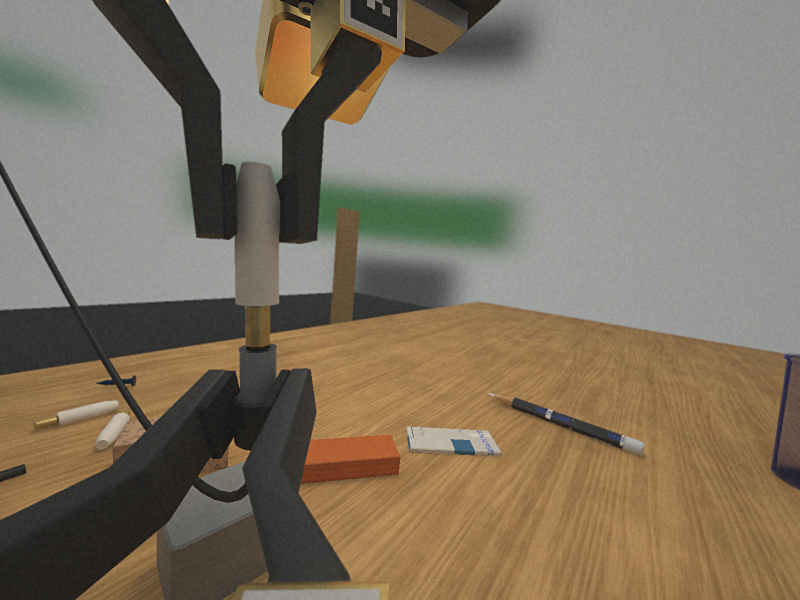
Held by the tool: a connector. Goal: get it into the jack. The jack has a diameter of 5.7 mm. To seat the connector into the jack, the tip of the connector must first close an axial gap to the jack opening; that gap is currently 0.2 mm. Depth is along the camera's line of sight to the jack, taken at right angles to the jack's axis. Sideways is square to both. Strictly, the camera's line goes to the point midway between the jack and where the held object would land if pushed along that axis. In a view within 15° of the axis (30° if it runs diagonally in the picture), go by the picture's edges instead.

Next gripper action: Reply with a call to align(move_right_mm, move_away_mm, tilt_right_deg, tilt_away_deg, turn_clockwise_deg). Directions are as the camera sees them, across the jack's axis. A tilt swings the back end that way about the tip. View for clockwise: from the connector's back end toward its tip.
align(0.0, 0.1, 0, 0, 0)
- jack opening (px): (258, 347)
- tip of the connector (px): (258, 347)
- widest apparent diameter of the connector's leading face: 17 px
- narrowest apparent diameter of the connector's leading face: 4 px
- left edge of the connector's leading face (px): (249, 347)
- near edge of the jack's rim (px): (258, 351)
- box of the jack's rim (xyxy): [245, 344, 270, 351]
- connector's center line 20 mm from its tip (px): (257, 265)
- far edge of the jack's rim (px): (258, 344)
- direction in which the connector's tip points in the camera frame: [-0.05, 0.99, 0.13]
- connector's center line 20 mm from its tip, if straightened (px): (257, 265)
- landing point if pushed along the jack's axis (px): (258, 347)
